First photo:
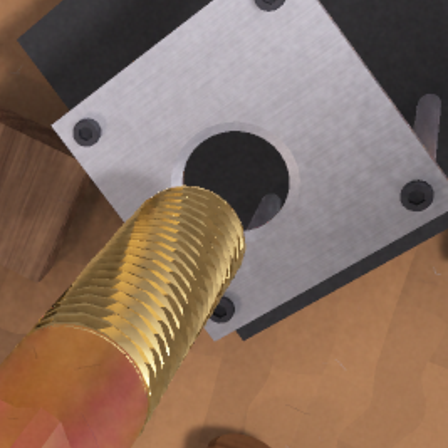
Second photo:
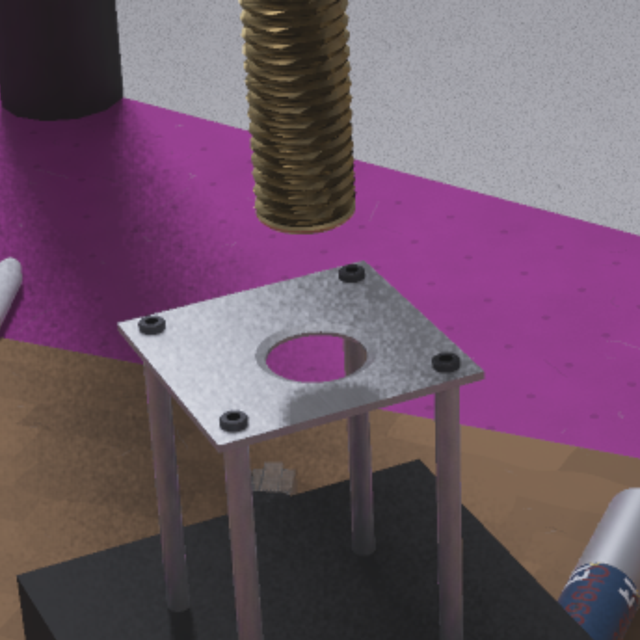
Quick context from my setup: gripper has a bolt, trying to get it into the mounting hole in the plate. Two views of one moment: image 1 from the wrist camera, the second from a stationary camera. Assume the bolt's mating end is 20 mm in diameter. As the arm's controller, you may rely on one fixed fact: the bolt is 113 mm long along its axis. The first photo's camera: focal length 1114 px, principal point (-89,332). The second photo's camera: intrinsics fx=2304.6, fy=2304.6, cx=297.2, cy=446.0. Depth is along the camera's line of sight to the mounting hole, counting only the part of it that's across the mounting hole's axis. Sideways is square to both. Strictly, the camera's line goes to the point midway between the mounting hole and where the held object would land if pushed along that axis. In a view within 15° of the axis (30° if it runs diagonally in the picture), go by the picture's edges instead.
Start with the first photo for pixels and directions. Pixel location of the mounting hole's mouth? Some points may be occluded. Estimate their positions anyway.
(234,183)
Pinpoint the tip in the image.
(188,238)
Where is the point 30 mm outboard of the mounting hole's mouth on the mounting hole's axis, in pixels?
(203,235)
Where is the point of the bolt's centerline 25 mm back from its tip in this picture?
(148,293)
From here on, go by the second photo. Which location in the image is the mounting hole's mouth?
(316,352)
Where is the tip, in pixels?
(305,211)
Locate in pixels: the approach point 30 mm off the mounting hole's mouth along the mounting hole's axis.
(308,217)
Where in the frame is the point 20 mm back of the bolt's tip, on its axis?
(300,117)
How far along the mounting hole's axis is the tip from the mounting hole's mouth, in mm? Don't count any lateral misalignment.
32 mm
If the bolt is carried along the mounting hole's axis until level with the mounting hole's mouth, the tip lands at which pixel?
(313,357)
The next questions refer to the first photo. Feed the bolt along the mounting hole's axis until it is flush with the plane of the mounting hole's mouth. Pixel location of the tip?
(222,183)
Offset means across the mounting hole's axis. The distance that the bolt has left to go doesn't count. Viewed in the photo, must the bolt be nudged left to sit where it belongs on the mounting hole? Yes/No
No
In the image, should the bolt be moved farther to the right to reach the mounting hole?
Yes
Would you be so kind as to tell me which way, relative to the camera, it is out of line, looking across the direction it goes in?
Away from the camera
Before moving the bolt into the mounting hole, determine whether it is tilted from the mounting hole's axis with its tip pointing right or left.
Right
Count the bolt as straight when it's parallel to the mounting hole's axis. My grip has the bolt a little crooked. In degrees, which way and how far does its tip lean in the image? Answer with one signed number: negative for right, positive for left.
-2°
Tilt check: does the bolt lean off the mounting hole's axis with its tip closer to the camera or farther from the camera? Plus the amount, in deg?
1° closer
